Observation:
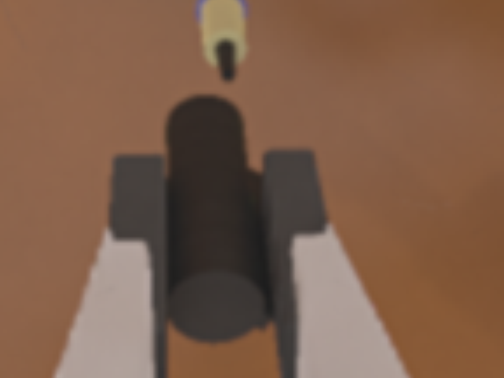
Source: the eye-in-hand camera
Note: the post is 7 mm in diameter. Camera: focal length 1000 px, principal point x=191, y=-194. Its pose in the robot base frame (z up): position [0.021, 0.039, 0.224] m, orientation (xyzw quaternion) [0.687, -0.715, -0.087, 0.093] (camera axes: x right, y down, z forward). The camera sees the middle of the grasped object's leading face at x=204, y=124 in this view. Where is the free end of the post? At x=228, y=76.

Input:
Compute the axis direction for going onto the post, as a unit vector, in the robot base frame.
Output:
[0.00, 0.00, -1.00]
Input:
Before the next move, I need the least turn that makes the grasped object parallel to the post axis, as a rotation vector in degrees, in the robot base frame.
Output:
[0, 8, 0]
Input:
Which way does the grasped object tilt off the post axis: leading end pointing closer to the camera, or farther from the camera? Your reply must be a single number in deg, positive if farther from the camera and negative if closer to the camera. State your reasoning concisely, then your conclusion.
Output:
If it were straight, the grasped object would be seen about 32° from end-on
It's seen about 40° from end-on
Its rear end leans 40 - 32 = 8° farther from the camera, so its leading end points closer to the camera
Final answer: -8
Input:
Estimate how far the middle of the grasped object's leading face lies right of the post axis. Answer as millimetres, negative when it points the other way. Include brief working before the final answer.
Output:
Leading end at x=204, y=124, post at x=228, y=76
Gap along the axis ≈ 4.0 mm
Pushed straight on, it lands at x=203, y=109
Its miss has a component of 26.5 px left
Scale that way ≈ 7.01 px/mm
Offset = 26.5 / 7.01 = 3.8 mm
Final answer: -3.8
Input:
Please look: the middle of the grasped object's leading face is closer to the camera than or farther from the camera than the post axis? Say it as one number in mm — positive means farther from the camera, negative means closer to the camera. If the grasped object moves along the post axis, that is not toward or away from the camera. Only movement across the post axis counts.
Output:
4.9
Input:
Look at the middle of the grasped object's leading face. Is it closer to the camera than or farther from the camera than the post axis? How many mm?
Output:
4.9 mm farther
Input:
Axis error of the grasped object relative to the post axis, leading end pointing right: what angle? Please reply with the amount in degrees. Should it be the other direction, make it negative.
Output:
0
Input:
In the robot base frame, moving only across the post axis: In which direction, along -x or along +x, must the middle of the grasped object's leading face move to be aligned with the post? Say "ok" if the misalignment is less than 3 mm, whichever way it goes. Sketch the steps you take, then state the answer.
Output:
Move right ≈ 3.8 mm, along [0.03, -1.00, 0.00]
Move farther from the camera ≈ -4.9 mm, along [-1.00, -0.03, 0.00]
x: 3.8 × 0.03 + -4.9 × -1.0 = 5.0 mm
Final answer: +x
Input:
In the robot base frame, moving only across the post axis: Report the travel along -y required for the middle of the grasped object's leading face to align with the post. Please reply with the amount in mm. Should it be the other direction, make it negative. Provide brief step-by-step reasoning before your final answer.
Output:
Move right ≈ 3.8 mm, along [0.03, -1.00, 0.00]
Move farther from the camera ≈ -4.9 mm, along [-1.00, -0.03, 0.00]
y: 3.8 × -1.0 + -4.9 × -0.03 = -3.7 mm
Final answer: 3.7
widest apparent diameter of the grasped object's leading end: 79 px
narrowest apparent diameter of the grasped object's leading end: 63 px
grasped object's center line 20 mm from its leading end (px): x=211, y=236
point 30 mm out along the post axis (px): x=241, y=212
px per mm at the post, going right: 7.0
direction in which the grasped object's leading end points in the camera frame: [-0.03, -0.38, 0.92]
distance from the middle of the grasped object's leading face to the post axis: 6.2 mm
